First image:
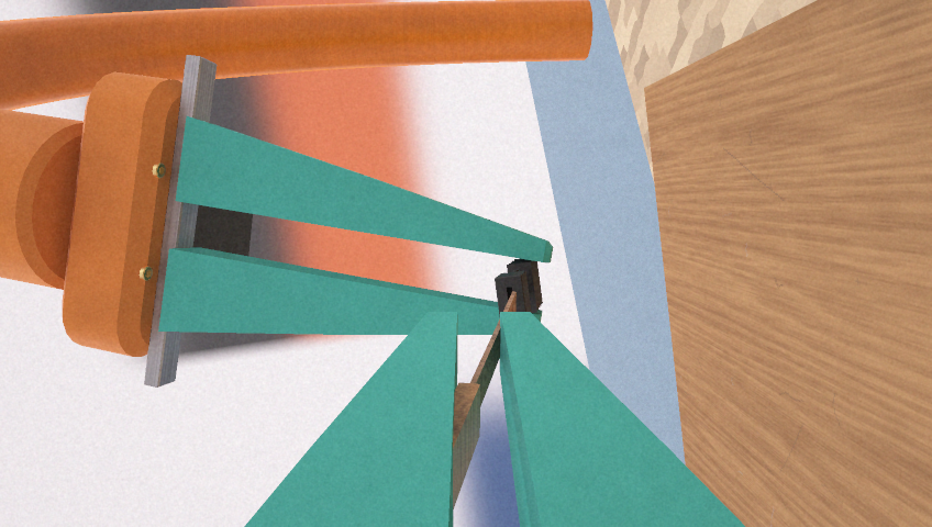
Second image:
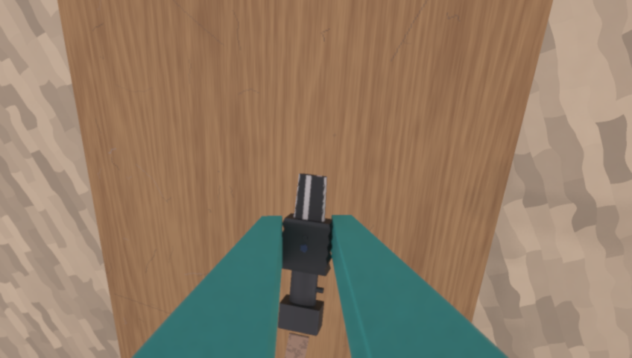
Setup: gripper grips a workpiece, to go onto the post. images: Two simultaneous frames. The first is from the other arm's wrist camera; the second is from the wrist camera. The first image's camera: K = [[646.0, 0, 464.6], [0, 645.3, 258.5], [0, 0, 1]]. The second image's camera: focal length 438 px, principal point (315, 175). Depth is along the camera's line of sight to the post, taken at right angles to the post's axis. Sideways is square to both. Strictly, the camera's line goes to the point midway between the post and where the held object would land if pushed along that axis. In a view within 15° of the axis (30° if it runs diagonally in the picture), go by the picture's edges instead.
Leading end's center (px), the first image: (510, 300)
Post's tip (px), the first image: (514, 303)
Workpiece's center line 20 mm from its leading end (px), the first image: (521, 288)
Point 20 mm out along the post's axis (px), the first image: (522, 284)
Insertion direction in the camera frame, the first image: [-0.19, 0.21, -0.96]
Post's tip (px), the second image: (299, 334)
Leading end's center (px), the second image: (300, 327)
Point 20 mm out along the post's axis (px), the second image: (309, 279)
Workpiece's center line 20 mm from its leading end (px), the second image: (305, 268)
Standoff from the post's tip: 4 mm
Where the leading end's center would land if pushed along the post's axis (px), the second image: (298, 337)
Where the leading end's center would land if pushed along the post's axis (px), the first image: (509, 304)
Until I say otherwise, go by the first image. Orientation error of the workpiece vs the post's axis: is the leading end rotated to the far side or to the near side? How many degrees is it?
4.3° to the near side
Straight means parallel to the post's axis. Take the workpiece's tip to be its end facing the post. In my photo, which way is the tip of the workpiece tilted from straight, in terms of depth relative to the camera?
Toward the camera
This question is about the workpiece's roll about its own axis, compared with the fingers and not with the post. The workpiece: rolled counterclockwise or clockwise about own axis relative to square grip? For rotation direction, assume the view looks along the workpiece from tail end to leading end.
Clockwise
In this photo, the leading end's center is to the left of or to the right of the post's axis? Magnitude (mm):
1 mm left
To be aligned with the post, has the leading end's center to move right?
Yes
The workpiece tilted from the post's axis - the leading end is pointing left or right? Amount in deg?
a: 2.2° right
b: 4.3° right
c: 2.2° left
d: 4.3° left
d
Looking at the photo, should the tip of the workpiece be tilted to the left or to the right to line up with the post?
To the right.
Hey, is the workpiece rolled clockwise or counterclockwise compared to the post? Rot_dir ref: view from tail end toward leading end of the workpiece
Clockwise
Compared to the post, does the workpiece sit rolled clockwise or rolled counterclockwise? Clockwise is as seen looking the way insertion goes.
Clockwise
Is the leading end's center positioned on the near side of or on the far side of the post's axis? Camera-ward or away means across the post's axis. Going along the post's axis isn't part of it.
Far side
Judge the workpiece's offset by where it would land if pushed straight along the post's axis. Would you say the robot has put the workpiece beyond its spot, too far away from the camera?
Yes
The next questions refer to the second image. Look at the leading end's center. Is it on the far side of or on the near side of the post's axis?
Near side
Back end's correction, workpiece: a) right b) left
a
